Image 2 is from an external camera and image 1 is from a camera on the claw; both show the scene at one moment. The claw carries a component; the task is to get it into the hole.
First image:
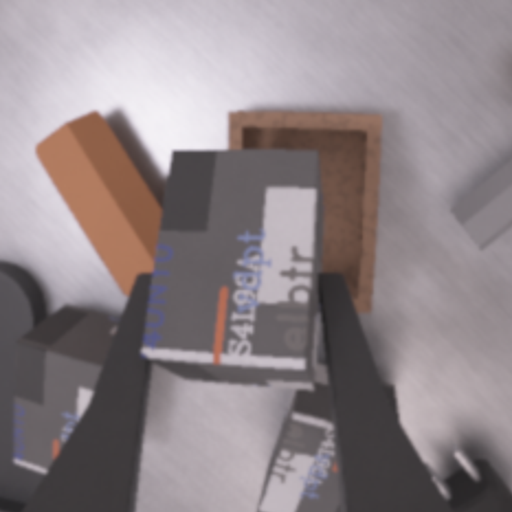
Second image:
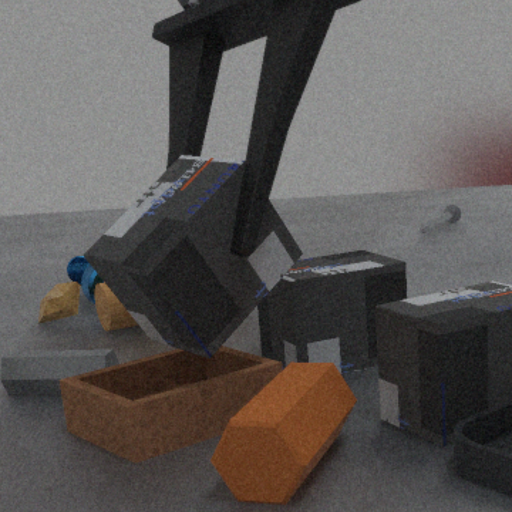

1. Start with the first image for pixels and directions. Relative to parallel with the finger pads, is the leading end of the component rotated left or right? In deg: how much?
9 degrees right
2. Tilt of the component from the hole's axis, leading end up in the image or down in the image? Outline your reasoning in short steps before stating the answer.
Leading end at [257, 296]
30 mm back along its center line: [239, 263]
If it were straight, that would be at [238, 337]
The difference has a component of 66.9 px up in the image
At about 4.11 px/mm, that's 66.9 / 4.11 = 16.3 mm
Its back end leans asin(16.3 / 30) = 33° that way, so its leading end points down in the image
Answer: Down
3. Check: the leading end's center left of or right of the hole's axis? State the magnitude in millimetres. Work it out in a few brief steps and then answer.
Leading end at [257, 296], hole at [301, 214]
Gap along the axis ≈ 23.0 mm
Pushed straight in, it lands at [267, 273]
Its miss has a component of 33.1 px left
Scale that way ≈ 3.25 px/mm
Offset = 33.1 / 3.25 = 10.2 mm
Answer: 10.2 mm left
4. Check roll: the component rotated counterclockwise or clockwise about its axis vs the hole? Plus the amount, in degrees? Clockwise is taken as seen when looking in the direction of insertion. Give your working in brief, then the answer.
Across its leading end, its midline runs from [197, 293] to [318, 299]
Matched to the hole, that would run from [197, 292] to [318, 300]
So it's rolled about 1° counterclockwise
Answer: 1 degree counterclockwise
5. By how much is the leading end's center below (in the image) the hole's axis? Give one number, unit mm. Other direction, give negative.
+19.1
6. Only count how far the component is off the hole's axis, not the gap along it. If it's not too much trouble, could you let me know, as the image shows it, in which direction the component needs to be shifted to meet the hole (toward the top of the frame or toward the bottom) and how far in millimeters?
Toward the top of the frame, 19.1 mm
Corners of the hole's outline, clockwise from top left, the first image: [241, 126], [366, 130], [358, 299], [239, 292]
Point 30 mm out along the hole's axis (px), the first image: [293, 235]
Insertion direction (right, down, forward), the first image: [0.16, -0.18, 0.97]
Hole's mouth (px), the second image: [170, 371]
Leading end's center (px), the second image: [226, 298]
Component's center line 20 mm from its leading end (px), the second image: [195, 254]
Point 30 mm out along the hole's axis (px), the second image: [160, 284]
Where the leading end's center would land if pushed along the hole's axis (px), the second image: [233, 363]
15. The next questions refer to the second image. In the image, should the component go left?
Yes
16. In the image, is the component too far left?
No
